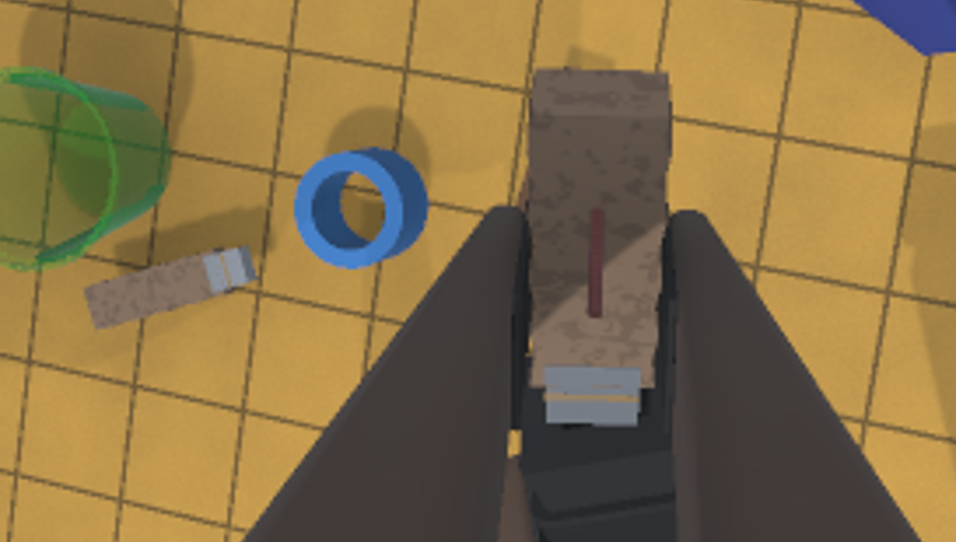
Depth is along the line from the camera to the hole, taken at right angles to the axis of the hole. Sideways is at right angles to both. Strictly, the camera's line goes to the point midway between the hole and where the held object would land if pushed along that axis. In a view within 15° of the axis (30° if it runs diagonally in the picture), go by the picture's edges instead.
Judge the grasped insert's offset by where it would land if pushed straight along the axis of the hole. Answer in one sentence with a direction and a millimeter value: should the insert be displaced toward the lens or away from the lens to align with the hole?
It should be displaced 2 mm away from the lens.
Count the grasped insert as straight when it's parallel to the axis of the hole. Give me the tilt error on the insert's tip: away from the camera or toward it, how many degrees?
Away from the camera, 8°
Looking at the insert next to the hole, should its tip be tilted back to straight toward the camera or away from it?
Its tip should be tilted back toward the camera.
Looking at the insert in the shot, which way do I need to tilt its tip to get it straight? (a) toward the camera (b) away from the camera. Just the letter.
a
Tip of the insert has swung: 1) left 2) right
1
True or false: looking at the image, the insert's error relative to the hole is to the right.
False
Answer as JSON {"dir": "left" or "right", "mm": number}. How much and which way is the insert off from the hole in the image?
{"dir": "left", "mm": 1}
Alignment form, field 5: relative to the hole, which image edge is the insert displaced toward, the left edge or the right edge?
Left edge
